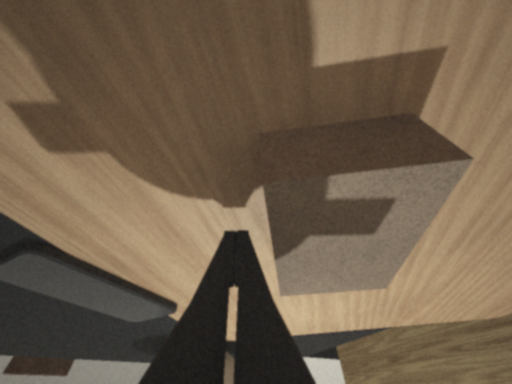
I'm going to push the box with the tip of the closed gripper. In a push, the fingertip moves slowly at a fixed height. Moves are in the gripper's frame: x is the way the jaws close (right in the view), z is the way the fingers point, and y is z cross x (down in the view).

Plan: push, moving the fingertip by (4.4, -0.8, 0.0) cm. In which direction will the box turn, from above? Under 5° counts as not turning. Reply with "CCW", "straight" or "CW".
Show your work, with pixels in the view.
The push goes from (236, 233) to (318, 222).
In the view, it goes mostly right.
The center of mass is at (332, 223).
The push's line passes through the center of mass.
Pushing right, through the center of mass, slides it with almost no turn.
Answer: straight
